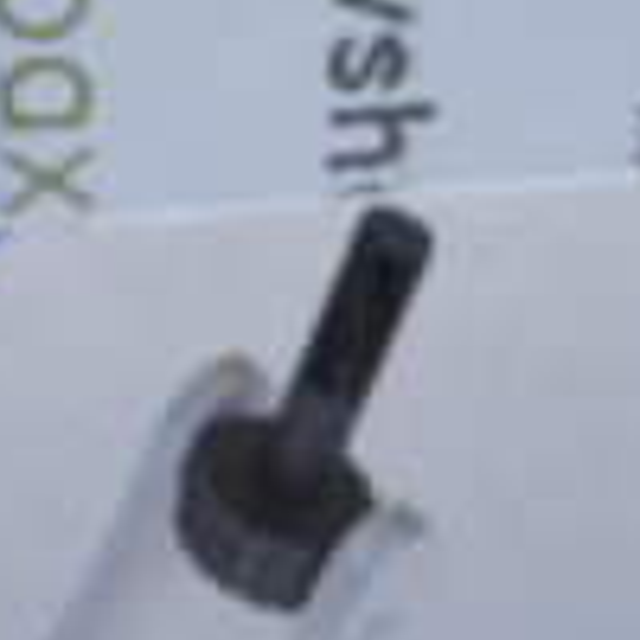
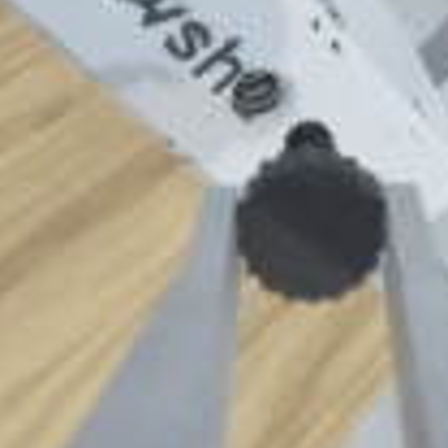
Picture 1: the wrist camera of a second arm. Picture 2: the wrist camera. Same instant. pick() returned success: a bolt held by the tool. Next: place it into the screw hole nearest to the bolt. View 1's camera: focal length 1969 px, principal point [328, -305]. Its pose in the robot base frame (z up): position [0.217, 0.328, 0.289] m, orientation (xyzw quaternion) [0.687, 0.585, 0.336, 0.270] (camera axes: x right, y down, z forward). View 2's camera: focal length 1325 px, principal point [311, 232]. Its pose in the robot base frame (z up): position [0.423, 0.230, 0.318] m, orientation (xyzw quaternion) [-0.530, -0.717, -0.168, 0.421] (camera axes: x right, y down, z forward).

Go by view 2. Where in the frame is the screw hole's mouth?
[259, 99]

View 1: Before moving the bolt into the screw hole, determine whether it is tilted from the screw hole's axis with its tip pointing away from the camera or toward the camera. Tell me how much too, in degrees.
7° away

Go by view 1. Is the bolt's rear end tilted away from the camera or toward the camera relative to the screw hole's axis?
Toward

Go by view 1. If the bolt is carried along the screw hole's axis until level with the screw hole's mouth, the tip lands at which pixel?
[403, 129]

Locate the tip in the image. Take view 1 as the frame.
[399, 227]

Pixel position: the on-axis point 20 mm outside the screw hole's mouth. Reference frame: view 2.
[289, 202]

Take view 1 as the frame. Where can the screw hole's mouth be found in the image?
[344, 110]

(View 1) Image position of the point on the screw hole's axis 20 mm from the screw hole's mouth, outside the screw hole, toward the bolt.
[337, 339]

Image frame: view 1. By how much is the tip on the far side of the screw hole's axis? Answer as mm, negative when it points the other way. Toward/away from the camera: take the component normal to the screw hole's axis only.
-2.0

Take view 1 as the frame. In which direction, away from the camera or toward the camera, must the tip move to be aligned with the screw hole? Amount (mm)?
2.0 mm away

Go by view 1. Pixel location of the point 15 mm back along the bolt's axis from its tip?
[324, 398]

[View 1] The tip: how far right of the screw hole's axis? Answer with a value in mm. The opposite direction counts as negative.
4.2

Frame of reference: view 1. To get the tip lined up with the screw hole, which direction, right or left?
Left

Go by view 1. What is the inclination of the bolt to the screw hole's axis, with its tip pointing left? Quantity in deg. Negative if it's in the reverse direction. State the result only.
-19

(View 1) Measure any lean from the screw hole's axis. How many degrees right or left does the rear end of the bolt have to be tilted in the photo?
19° right.

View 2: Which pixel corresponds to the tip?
[309, 143]

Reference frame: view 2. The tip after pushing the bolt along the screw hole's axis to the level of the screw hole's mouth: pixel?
[296, 103]

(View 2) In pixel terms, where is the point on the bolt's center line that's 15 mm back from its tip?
[310, 188]

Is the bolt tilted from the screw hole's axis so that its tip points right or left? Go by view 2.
Right

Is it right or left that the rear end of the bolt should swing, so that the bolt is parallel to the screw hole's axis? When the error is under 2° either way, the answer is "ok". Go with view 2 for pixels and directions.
Right

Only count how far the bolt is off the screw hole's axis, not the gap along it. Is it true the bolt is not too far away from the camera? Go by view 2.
No

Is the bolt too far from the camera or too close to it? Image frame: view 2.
Too far from the camera, by 2.3 mm.
